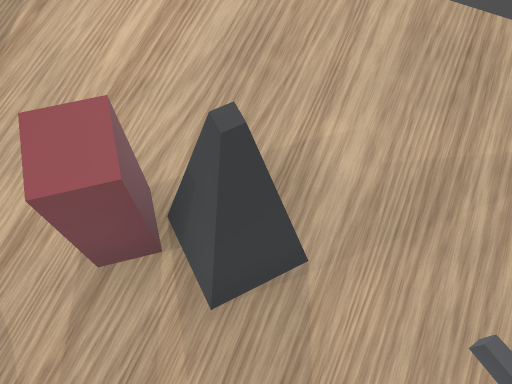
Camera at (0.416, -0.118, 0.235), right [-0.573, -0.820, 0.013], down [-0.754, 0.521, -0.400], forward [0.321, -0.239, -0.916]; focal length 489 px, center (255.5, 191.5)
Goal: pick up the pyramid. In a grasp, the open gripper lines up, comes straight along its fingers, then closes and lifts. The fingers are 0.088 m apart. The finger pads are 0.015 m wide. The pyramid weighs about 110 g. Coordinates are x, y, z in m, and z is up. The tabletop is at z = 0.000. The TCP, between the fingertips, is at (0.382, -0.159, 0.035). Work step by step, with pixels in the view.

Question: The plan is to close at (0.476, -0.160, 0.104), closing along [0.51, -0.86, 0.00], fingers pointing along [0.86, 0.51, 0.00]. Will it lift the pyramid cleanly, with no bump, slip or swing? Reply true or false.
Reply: Open fingertips: (183, 272) and (303, 40)
Their height above the table: 0.104 m
Way in: clear.
The fingers overlap it by 0.002 m from their tips.
They meet a corner or a slope.
That's too steep for friction to hold.
Answer: false
